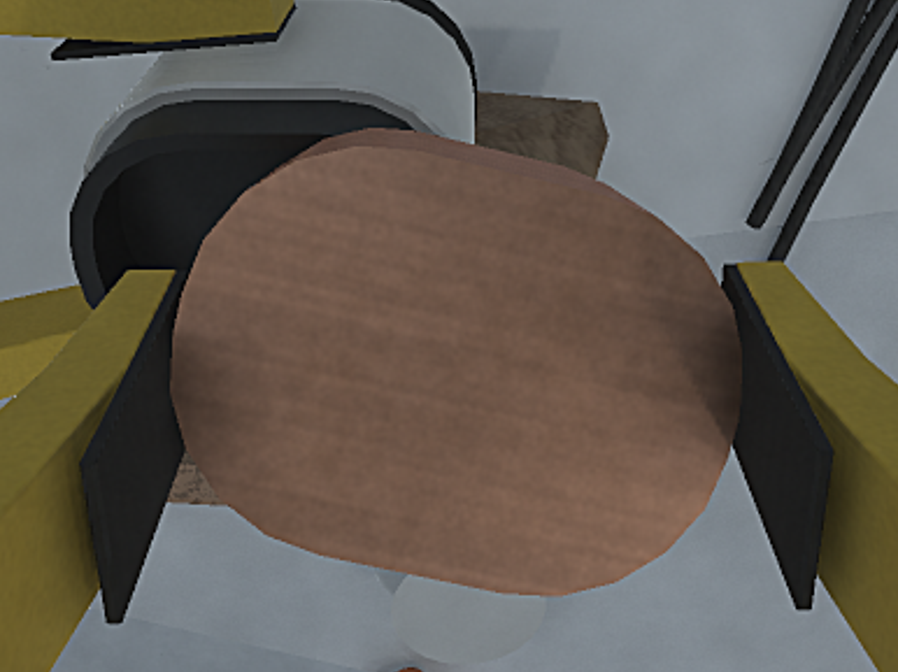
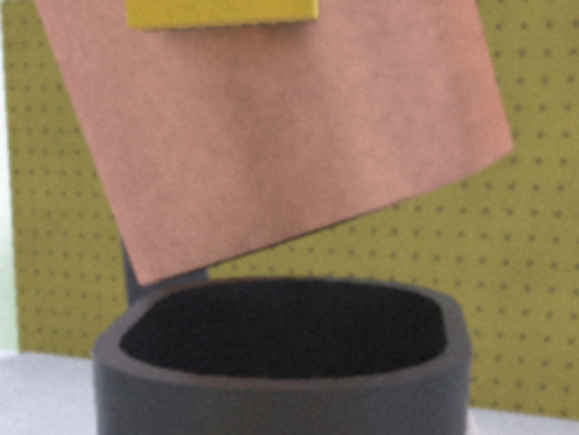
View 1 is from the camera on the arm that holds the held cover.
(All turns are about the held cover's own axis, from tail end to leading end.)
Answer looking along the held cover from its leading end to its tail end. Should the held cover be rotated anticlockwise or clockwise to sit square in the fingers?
clockwise
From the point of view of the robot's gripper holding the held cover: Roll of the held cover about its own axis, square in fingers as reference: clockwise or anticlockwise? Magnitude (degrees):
14° clockwise
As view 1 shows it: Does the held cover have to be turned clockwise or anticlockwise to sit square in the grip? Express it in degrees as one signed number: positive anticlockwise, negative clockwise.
14
